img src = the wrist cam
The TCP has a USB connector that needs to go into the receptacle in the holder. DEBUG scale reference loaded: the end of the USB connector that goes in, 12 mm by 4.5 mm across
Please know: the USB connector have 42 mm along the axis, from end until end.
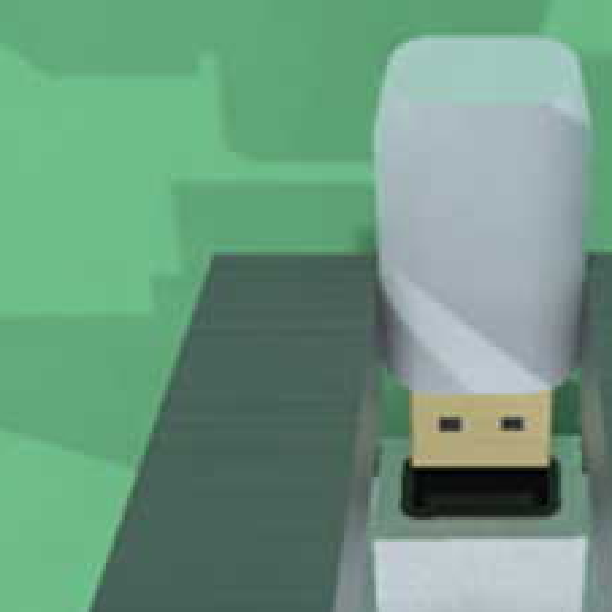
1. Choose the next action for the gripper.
It's lined up and straight, so slide it straight in.
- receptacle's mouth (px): (480, 486)
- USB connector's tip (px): (481, 446)
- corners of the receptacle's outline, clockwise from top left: (413, 464), (548, 463), (549, 508), (411, 509)
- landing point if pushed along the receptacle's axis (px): (480, 485)
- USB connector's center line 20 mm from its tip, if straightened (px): (482, 284)
